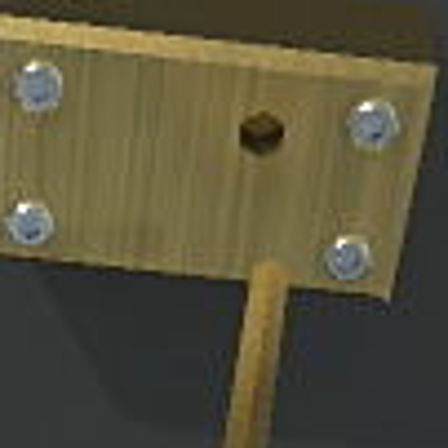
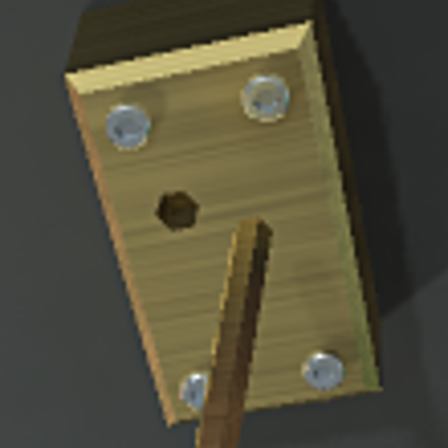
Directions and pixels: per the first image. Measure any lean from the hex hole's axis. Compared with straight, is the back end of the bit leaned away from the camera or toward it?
Toward the camera

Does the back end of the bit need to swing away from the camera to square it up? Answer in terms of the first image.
Yes

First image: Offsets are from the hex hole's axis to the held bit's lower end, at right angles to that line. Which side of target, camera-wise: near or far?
Far.

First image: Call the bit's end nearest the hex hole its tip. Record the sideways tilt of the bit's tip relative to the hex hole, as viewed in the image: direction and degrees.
Right, 4°

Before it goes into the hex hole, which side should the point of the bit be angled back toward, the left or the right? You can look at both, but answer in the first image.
It should be angled back toward the left.

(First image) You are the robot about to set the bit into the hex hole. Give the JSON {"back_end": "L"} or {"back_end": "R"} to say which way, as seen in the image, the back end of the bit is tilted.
{"back_end": "L"}
